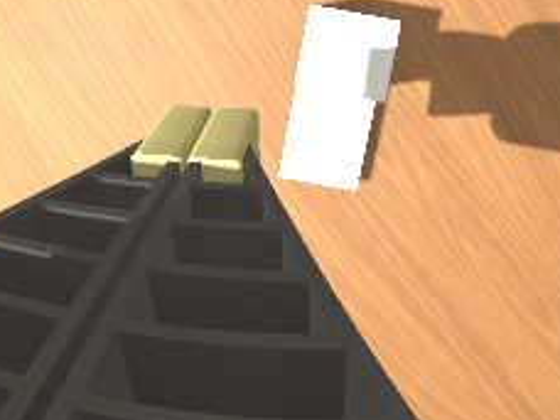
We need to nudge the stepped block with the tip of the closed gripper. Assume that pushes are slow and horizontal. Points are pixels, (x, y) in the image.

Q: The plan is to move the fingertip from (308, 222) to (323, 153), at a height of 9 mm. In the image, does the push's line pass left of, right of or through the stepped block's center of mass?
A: Through it

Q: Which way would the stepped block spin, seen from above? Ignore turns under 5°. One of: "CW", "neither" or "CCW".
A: neither
